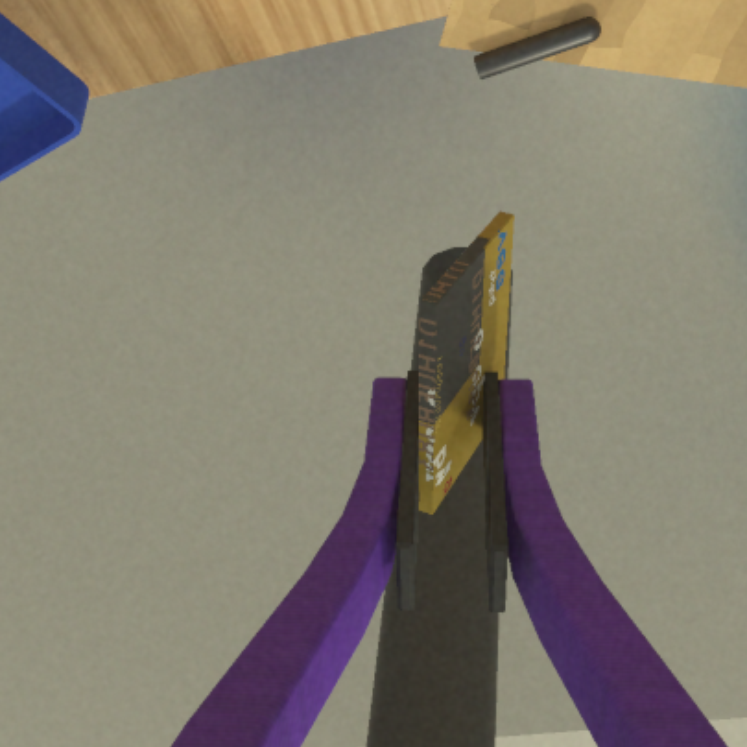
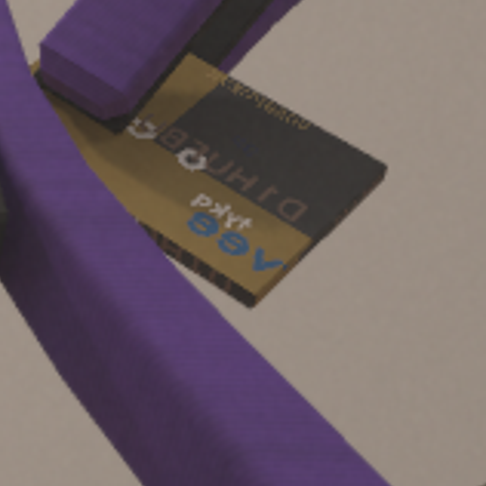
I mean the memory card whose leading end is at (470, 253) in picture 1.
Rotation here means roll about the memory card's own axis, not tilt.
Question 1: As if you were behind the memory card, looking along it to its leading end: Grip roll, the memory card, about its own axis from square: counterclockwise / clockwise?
Counterclockwise
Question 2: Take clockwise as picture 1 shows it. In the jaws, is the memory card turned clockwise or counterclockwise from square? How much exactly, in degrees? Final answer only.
Clockwise, 24°
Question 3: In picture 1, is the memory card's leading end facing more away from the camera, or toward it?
Toward
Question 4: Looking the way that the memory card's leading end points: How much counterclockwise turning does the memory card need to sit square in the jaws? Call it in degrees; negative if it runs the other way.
-24
